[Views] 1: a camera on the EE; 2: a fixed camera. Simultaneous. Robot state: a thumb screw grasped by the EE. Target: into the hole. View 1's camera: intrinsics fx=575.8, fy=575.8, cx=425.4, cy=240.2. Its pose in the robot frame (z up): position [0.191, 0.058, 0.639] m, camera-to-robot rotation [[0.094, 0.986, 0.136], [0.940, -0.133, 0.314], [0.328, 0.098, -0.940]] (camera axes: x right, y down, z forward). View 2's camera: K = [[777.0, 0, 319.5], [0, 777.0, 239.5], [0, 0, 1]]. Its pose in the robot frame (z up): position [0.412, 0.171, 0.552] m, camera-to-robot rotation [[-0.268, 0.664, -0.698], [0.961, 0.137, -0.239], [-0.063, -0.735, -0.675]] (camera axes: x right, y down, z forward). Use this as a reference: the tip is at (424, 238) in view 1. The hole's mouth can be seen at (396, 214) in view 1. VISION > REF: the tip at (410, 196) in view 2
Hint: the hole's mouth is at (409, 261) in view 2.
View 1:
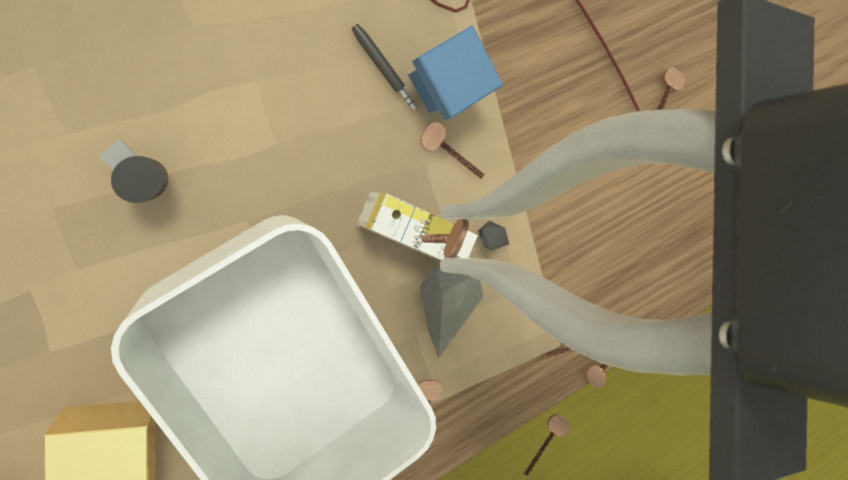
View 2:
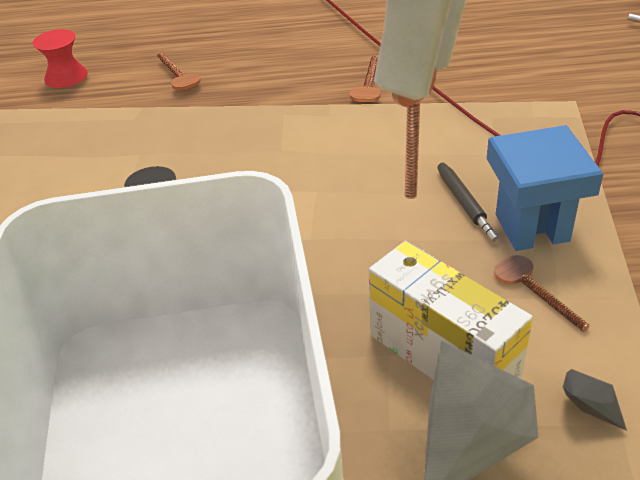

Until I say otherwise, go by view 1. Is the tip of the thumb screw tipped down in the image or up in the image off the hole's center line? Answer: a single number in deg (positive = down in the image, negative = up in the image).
4.9
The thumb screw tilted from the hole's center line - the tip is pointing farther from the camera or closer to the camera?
Farther
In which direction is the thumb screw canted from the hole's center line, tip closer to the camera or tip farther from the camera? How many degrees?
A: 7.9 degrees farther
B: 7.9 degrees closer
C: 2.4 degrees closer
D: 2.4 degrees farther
D
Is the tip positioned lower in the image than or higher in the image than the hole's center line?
Lower
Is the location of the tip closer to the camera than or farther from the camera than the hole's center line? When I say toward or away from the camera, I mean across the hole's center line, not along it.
Farther
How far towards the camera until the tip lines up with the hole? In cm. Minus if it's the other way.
0.44
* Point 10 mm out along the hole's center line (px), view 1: (402, 215)
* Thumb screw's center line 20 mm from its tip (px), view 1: (439, 238)
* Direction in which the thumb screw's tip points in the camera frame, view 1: [-0.31, -0.01, 0.95]
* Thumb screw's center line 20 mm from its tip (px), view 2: (412, 140)
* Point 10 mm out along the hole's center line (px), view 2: (410, 240)
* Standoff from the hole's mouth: 3.74 cm
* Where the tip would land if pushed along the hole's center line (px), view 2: (409, 279)
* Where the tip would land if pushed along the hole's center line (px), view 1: (400, 231)
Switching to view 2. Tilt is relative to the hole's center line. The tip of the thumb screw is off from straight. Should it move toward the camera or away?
away
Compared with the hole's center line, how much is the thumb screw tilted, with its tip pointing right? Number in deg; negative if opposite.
-0.4
